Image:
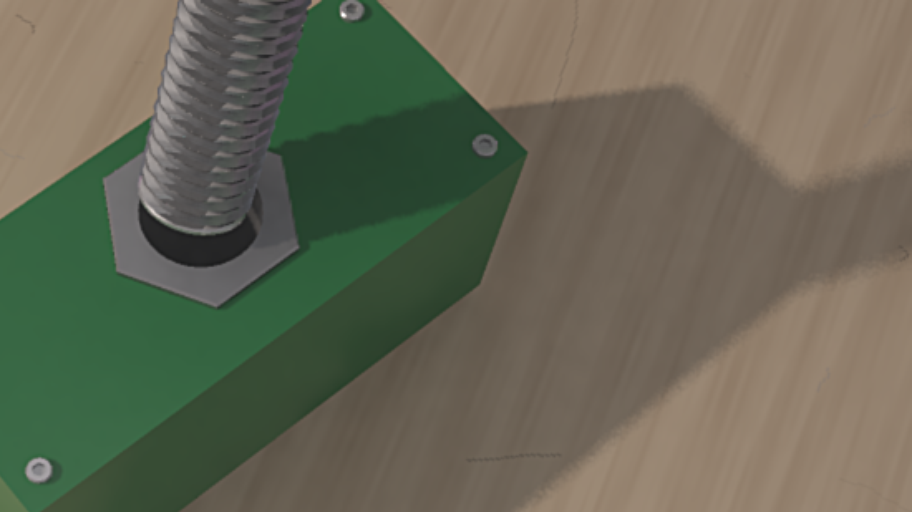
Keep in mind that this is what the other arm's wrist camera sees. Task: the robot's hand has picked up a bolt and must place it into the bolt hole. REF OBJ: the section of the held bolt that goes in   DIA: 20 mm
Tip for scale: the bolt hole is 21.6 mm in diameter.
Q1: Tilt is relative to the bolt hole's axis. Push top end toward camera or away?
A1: toward
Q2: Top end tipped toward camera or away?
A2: away
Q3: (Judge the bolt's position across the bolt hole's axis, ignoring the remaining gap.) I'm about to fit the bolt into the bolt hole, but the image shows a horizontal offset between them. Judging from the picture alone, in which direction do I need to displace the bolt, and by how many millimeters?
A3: Right, 1 mm.
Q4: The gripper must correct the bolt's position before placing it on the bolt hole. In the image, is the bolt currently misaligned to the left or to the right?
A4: To the left
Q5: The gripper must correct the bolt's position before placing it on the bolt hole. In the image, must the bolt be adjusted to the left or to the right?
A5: To the right
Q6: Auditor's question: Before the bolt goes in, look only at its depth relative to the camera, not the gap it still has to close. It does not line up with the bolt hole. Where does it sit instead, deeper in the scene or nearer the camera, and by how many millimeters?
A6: Deeper in the scene, 1 mm
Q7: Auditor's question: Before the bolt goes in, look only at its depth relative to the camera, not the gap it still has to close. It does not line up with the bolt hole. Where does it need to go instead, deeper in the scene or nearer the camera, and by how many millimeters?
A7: Nearer the camera, 1 mm
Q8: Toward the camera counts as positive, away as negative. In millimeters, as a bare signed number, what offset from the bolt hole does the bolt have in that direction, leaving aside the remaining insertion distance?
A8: -1
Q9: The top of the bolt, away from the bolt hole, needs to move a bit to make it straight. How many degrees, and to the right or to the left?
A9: 11° to the left
